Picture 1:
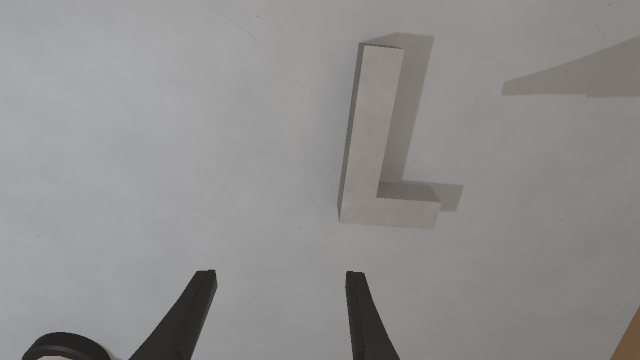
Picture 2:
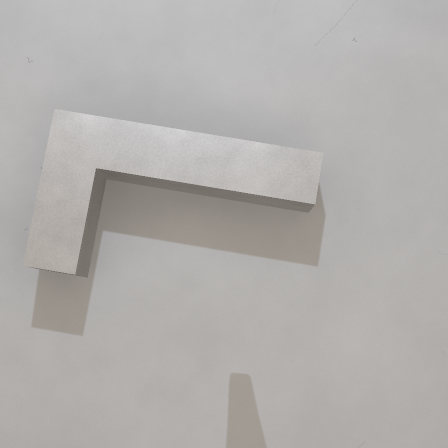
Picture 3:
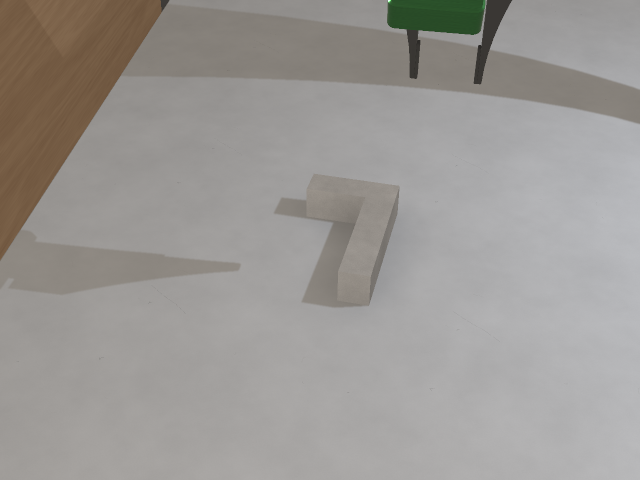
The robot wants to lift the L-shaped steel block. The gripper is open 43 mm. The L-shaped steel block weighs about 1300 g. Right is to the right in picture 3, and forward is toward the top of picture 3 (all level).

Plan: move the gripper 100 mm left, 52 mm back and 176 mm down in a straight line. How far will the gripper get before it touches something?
About 176 mm
